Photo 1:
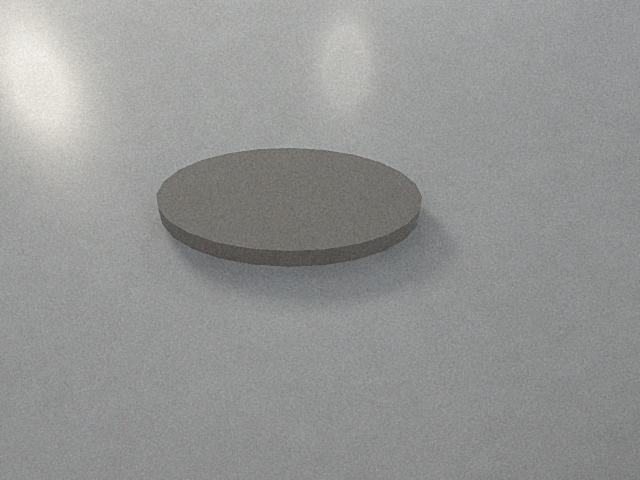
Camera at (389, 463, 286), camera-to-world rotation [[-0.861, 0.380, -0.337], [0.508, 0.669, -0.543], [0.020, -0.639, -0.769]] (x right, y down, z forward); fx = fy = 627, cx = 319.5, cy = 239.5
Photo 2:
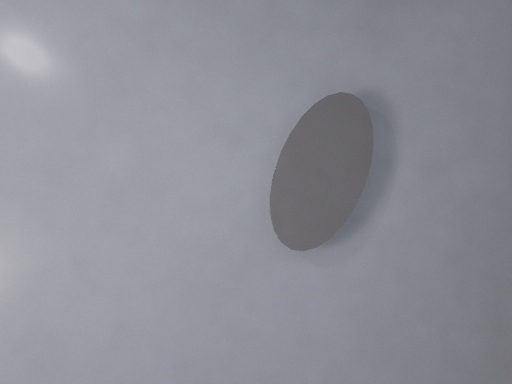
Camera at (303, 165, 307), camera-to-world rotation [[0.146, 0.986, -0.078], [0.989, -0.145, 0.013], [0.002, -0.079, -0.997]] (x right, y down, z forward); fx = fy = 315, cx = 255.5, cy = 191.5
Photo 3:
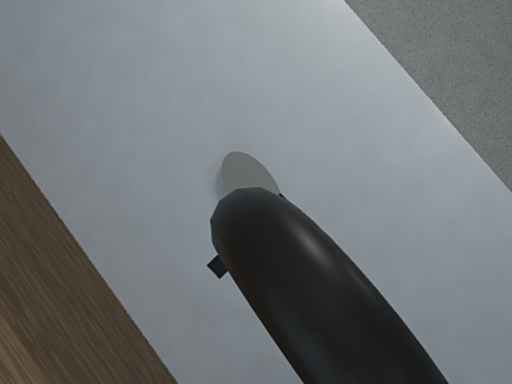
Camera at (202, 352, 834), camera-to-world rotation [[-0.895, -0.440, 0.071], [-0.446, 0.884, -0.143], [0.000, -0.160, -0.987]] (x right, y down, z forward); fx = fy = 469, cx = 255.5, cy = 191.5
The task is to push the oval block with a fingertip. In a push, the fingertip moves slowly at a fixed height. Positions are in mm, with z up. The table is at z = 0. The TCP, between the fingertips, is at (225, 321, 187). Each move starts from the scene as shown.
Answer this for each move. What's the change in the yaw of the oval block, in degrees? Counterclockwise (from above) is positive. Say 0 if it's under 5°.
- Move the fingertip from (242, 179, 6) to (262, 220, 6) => 0
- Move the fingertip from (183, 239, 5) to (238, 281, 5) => -29
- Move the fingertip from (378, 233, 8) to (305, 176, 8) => -26
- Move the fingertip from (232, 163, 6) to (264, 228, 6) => 0
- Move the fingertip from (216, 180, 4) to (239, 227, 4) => -14
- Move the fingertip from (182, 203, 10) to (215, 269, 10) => -20
